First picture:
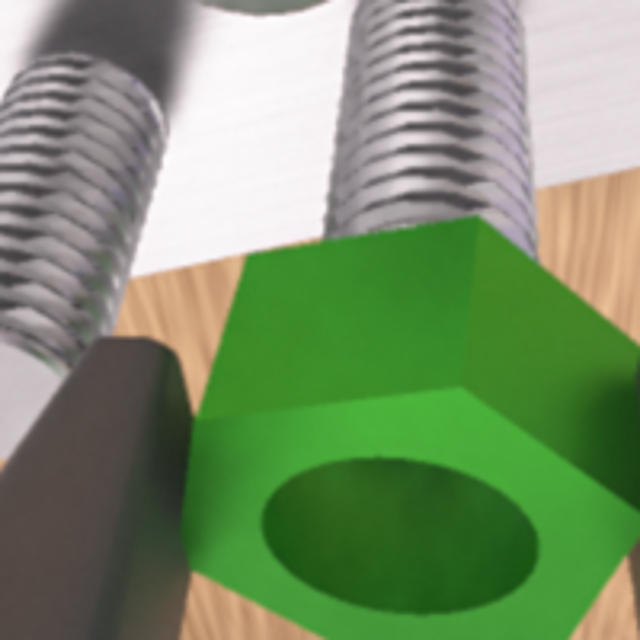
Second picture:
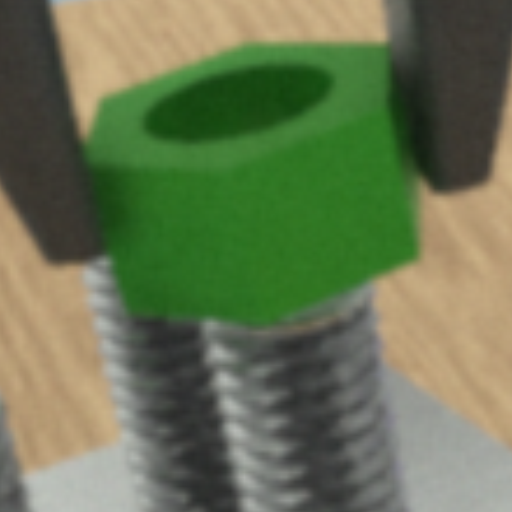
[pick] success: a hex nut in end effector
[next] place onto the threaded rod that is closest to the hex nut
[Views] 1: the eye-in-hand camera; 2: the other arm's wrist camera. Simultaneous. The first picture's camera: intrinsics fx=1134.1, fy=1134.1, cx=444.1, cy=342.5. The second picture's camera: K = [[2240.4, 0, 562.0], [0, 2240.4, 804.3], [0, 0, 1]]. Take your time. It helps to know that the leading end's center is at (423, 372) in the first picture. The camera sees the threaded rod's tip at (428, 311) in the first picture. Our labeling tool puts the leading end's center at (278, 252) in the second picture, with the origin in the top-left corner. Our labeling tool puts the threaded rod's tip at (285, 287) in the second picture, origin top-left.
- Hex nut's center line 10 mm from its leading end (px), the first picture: (406, 493)
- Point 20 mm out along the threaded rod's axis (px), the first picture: (420, 562)
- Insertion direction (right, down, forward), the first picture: [0.01, -0.73, 0.68]
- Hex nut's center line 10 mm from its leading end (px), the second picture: (248, 142)
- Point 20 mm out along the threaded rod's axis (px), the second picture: (244, 63)
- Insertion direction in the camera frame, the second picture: [0.10, 0.79, 0.60]
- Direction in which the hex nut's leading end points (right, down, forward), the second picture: [0.17, 0.77, 0.61]
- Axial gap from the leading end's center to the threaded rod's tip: 4.0 mm
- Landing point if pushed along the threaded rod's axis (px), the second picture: (286, 295)
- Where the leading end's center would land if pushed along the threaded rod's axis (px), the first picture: (424, 329)

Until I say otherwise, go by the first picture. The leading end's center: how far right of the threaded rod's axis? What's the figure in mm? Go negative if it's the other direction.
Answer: -0.2

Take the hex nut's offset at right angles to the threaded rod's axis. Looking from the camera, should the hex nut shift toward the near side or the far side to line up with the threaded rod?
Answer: Near side

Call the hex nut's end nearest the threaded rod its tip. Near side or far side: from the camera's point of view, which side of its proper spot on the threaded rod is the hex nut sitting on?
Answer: Far side

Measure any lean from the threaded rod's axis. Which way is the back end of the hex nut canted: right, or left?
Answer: It's canted left.

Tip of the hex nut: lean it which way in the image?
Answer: Left

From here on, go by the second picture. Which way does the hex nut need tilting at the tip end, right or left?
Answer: Left

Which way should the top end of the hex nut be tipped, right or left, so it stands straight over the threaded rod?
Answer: It should be tipped right.
